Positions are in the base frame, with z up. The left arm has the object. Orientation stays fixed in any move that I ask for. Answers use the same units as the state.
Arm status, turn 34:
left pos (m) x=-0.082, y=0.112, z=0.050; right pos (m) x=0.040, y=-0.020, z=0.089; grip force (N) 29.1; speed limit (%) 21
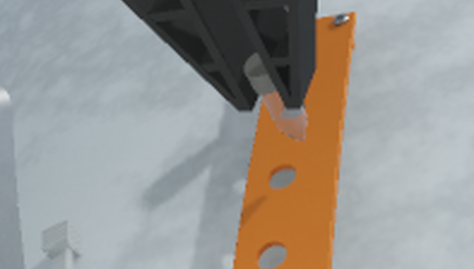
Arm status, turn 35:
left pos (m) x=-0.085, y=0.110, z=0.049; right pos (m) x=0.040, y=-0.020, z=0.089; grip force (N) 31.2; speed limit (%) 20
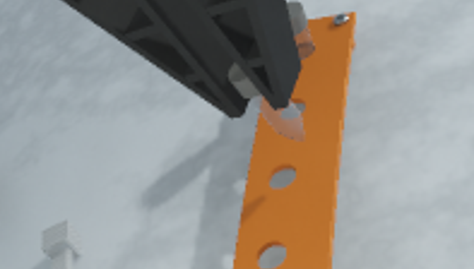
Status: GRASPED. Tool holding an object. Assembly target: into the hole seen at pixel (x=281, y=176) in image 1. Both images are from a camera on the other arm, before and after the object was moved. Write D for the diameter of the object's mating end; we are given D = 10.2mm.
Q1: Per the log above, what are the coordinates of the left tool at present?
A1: x=-0.085, y=0.110, z=0.049
